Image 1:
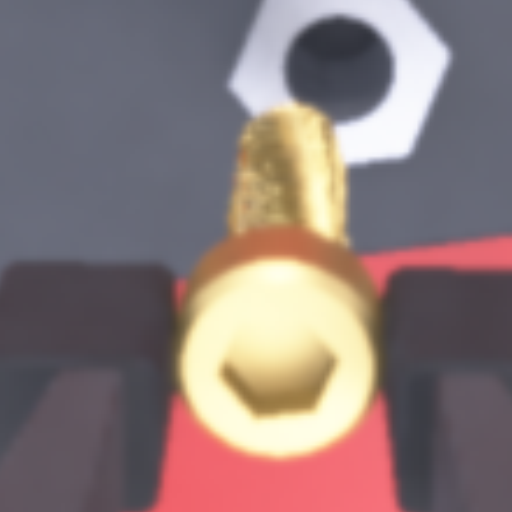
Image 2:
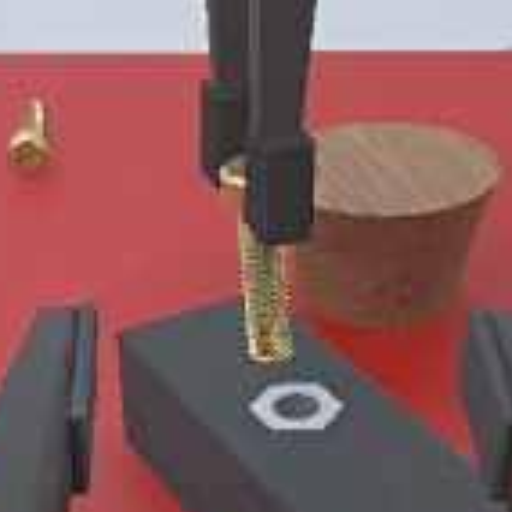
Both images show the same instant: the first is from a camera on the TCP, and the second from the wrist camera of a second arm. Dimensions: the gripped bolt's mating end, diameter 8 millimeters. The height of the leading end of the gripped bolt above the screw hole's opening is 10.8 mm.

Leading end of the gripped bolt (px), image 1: (291, 152)
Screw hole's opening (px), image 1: (339, 70)
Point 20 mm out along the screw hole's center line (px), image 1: (343, 140)
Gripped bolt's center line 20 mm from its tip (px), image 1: (285, 253)
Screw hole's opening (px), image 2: (296, 406)
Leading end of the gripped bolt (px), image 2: (270, 351)
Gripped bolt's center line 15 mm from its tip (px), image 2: (264, 280)
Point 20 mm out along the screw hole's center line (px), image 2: (295, 313)
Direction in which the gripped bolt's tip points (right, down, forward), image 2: [0.11, 0.83, 0.55]
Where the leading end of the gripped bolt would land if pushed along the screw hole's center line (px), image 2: (271, 400)
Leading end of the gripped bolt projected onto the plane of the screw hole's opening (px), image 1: (292, 114)
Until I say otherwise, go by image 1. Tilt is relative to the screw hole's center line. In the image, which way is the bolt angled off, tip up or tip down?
Tip up
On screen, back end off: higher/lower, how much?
Lower, 3°
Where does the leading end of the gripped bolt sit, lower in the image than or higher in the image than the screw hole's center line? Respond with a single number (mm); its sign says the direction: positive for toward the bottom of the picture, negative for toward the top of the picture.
3.6
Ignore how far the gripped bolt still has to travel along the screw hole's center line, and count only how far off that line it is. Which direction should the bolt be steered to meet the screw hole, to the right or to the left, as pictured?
It should be steered to the right.
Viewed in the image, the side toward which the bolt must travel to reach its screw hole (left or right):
Right
